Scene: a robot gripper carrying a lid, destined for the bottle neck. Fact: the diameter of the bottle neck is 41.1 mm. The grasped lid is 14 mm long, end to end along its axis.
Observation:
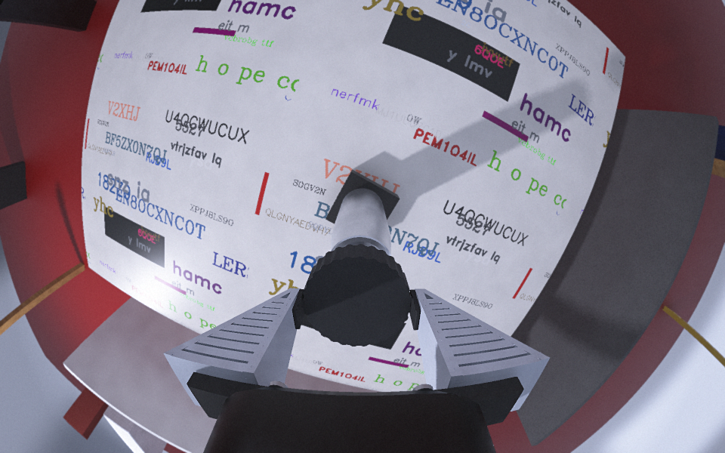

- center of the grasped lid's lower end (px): (357, 290)
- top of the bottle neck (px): (360, 266)
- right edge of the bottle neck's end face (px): (391, 267)
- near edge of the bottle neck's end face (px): (361, 237)
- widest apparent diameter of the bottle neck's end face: 63 px
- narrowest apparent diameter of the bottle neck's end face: 55 px
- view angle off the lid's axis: 31°
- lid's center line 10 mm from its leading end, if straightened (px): (356, 302)
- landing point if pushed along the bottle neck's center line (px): (359, 253)
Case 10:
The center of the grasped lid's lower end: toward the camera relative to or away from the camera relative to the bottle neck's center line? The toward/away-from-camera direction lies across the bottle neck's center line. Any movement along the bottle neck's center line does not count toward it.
toward
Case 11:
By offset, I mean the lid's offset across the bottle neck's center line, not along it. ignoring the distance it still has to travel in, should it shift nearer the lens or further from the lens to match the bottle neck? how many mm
further from the lens, 8.6 mm
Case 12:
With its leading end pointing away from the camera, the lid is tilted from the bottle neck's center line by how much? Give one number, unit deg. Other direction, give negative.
2
